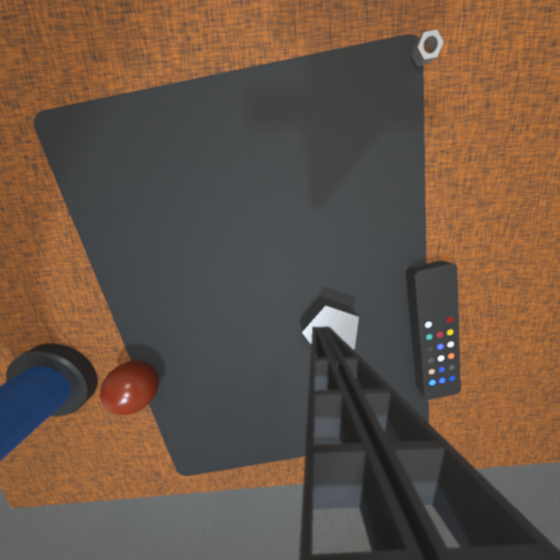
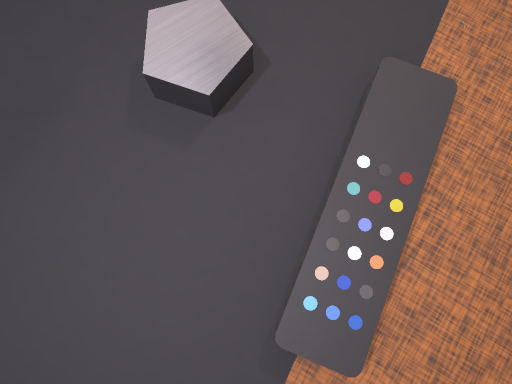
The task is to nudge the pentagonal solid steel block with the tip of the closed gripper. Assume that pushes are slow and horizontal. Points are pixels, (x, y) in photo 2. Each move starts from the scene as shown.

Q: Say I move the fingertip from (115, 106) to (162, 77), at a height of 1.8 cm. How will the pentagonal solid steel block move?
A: It slides along with almost no turn.

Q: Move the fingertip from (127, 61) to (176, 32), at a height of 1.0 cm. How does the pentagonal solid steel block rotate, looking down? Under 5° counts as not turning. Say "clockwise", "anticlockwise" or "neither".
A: clockwise

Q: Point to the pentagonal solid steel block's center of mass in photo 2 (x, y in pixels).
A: (197, 57)

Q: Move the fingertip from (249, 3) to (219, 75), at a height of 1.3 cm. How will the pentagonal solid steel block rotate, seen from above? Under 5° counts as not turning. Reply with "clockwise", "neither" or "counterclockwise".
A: clockwise

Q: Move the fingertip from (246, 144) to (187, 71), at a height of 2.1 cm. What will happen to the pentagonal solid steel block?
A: It slides, and turns clockwise by about 15° (seen from above).

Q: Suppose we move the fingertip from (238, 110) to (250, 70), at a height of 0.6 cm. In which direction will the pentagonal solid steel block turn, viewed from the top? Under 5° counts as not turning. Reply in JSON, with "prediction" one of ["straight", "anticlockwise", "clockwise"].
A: {"prediction": "anticlockwise"}

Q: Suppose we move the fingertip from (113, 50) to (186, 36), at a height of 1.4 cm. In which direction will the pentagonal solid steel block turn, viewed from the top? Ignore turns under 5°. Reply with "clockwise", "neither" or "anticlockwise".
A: clockwise

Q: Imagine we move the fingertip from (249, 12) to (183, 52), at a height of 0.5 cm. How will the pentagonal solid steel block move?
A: It slides, and turns counterclockwise by about 35° (seen from above).

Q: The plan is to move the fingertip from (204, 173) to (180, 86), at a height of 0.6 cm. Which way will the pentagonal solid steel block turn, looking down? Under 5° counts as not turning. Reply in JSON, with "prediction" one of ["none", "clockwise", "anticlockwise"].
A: {"prediction": "clockwise"}
